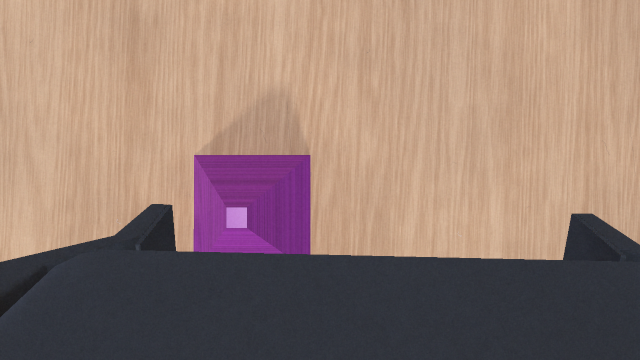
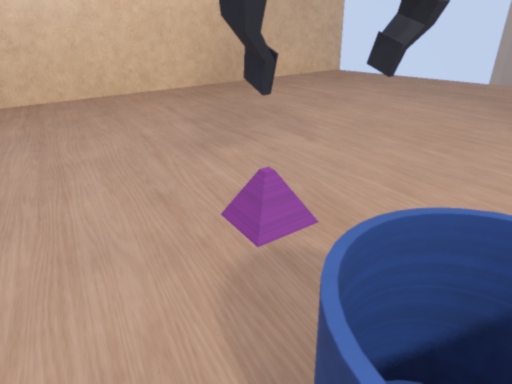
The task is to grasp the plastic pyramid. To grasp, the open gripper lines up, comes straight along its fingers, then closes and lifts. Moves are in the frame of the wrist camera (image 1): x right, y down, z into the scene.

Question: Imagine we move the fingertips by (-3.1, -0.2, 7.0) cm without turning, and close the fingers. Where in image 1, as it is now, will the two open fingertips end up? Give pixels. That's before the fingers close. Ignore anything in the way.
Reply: (149, 218) and (403, 223)

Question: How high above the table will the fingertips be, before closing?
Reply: 2.7 cm

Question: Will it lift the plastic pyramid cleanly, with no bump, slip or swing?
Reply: No.
